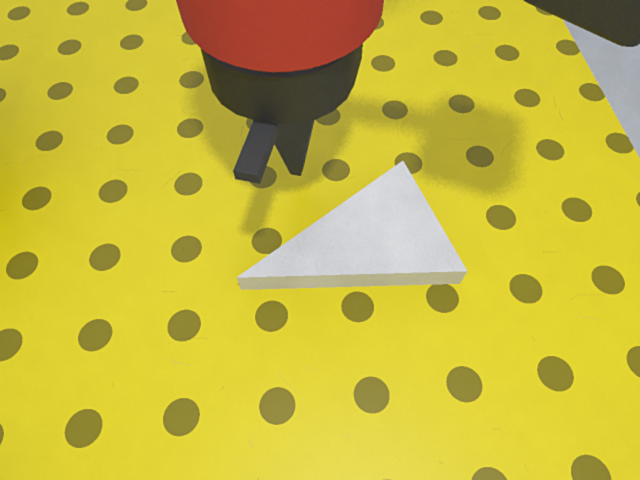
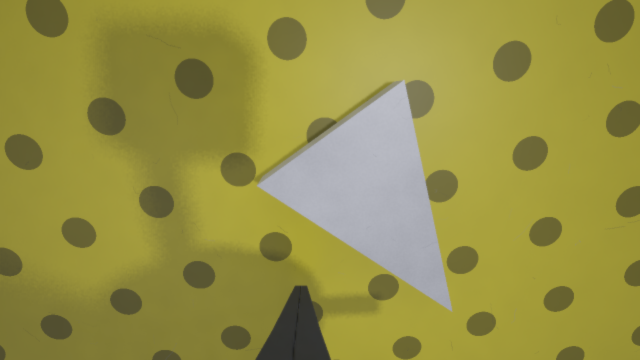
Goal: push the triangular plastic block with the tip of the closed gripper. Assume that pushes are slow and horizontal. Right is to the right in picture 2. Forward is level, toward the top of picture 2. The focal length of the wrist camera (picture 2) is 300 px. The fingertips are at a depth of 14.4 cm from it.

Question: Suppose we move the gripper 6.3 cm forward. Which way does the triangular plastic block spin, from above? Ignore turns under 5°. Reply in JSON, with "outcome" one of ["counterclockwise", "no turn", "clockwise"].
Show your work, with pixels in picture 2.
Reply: The push goes from [301, 289] to [299, 162].
In picture 2, it goes mostly up.
The center of mass is at [371, 196].
The push's line passes left of the center of mass.
Pushing up, left of the center of mass, turns it clockwise.
Answer: {"outcome": "clockwise"}

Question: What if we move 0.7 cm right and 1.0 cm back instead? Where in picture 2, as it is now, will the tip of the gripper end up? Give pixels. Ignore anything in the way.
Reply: [315, 306]

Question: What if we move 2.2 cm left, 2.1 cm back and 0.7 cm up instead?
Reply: [254, 335]

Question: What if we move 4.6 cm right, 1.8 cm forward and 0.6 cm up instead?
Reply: [402, 263]

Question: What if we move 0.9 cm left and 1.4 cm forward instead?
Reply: [280, 263]

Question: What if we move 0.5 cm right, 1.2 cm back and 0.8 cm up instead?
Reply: [311, 322]
